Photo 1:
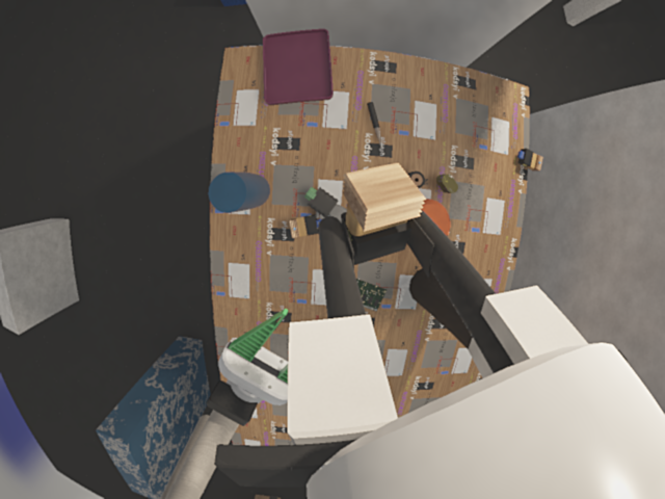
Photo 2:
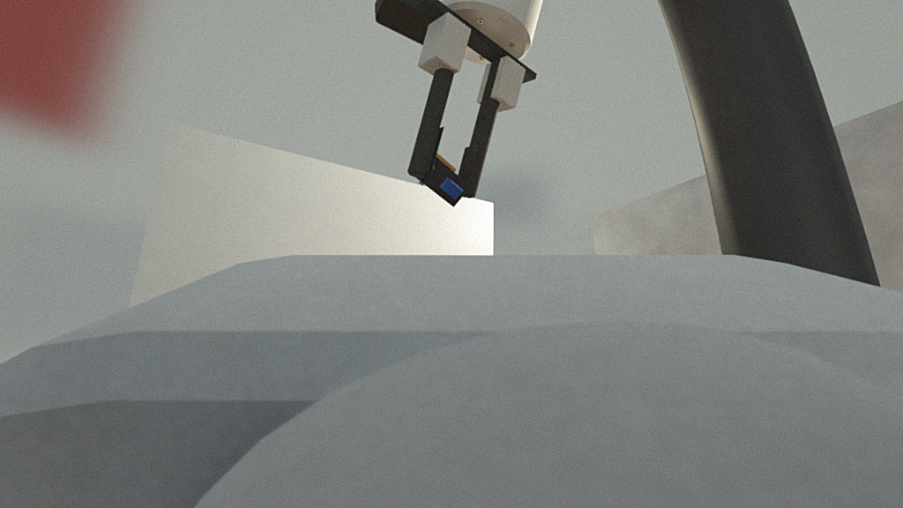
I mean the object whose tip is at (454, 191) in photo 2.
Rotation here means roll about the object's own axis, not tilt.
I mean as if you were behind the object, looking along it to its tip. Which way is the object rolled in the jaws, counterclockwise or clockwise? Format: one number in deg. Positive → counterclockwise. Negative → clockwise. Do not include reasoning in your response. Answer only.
14

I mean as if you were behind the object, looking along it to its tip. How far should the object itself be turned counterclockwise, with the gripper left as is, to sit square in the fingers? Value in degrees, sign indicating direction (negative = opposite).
-14

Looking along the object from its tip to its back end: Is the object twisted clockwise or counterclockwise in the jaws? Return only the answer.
Clockwise

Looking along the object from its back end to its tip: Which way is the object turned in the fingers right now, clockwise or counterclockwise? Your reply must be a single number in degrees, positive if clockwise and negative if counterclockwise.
-14
